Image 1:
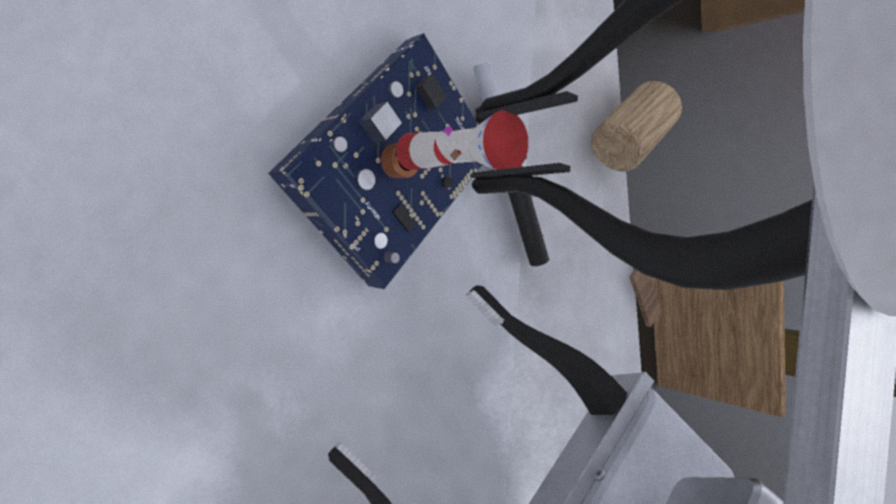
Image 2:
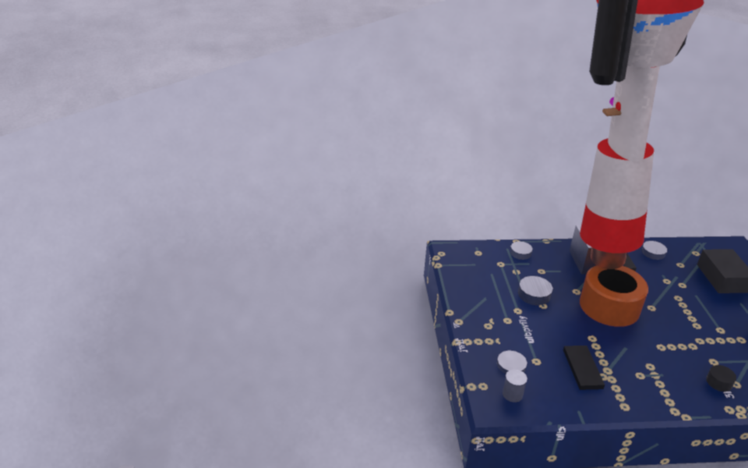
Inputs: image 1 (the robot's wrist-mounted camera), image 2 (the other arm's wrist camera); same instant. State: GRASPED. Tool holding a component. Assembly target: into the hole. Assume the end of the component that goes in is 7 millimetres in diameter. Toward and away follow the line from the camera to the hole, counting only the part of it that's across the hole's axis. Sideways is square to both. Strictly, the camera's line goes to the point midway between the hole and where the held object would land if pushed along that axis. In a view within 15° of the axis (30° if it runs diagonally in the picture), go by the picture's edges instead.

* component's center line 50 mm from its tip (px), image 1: [497, 143]
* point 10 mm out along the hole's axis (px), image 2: [629, 242]

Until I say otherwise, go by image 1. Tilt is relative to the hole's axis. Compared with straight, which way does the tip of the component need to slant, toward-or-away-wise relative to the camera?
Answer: Toward the camera

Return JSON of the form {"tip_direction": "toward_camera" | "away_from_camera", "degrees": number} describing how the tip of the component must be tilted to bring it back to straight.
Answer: {"tip_direction": "toward_camera", "degrees": 6}
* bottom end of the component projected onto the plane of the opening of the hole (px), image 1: [398, 153]
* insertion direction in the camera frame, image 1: [-0.67, -0.06, 0.74]

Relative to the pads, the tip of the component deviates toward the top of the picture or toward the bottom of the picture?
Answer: up

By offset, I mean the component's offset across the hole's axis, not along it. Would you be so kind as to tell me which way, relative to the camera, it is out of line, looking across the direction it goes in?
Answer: Toward the camera

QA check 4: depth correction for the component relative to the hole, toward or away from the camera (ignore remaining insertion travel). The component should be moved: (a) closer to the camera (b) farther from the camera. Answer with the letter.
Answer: b
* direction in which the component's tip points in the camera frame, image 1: [-0.60, -0.09, 0.80]
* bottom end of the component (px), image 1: [402, 152]
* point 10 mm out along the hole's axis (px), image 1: [424, 157]
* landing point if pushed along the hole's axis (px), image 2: [604, 268]

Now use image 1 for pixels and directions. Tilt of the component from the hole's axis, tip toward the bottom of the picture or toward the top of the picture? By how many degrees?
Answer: up, 1 deg
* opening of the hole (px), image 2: [617, 280]
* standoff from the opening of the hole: 2.4 mm
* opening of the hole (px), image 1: [406, 159]
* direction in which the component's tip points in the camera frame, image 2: [0.06, 0.84, 0.54]

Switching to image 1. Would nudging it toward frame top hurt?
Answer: Yes

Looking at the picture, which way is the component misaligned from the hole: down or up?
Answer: Up
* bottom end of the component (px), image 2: [607, 259]

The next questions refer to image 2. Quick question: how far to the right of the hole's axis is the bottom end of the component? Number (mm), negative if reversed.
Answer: -3.1

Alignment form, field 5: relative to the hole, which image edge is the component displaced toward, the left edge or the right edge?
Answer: Left edge

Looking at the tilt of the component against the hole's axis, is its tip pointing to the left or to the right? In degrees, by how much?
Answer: right, 6 deg

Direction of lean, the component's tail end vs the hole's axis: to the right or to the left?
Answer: left
